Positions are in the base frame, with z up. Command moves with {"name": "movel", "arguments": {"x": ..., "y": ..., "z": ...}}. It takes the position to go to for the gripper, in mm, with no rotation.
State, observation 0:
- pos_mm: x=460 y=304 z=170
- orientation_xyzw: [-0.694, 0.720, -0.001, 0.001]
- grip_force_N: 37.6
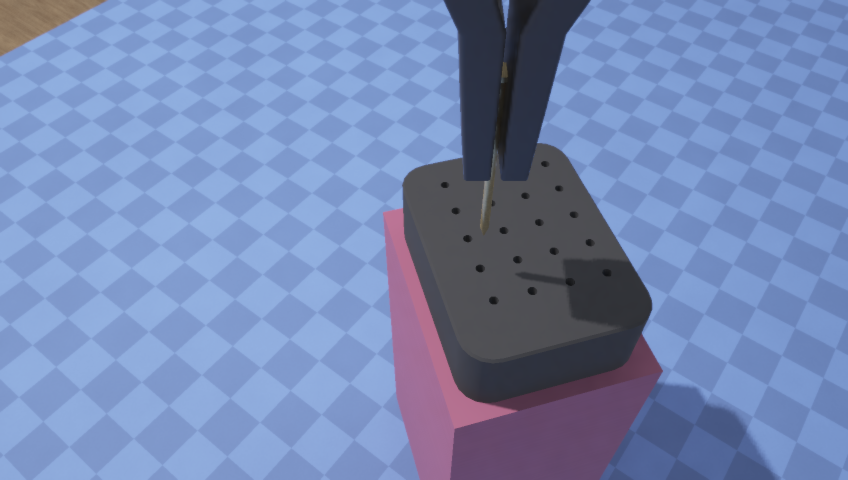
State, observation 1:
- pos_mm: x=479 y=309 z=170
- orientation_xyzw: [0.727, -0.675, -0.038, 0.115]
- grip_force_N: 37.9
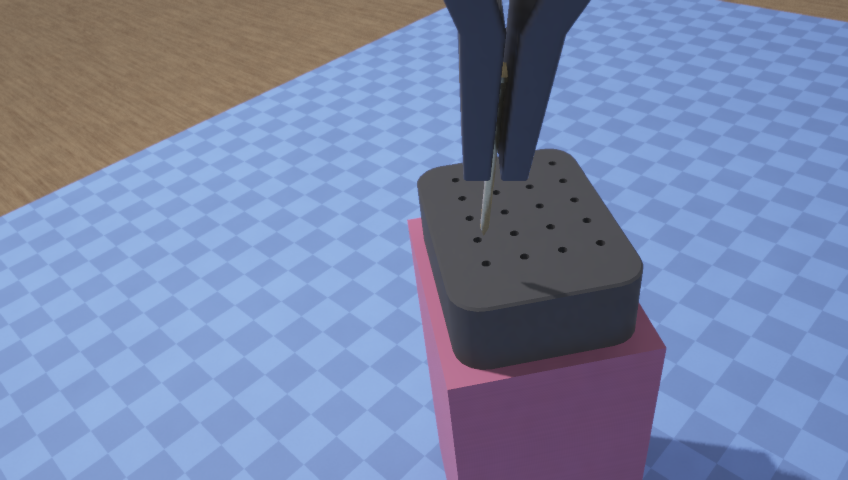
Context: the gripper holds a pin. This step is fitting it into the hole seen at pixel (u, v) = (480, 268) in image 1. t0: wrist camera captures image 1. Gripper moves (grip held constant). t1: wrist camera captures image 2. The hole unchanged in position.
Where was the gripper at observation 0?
x=460 y=304 z=170
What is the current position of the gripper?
x=479 y=309 z=170
